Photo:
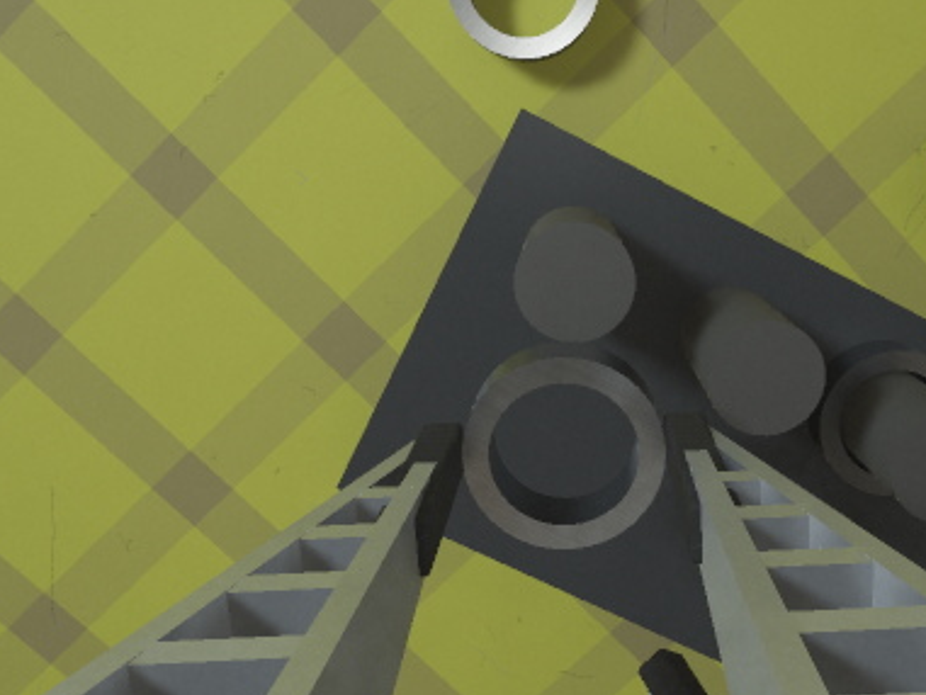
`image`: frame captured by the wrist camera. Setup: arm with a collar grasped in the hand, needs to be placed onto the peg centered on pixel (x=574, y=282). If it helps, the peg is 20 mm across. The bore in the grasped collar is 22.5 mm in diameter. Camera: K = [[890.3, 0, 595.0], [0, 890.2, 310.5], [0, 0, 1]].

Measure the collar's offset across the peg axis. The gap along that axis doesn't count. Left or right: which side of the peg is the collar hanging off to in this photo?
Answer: left

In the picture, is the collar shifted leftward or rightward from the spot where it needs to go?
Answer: It's shifted leftward.

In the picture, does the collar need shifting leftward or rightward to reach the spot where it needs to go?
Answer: It needs shifting rightward.

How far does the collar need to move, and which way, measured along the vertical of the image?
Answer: 22.9 mm toward the top

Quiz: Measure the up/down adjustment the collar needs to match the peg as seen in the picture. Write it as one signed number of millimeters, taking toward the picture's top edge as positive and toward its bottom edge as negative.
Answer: +22.9 mm
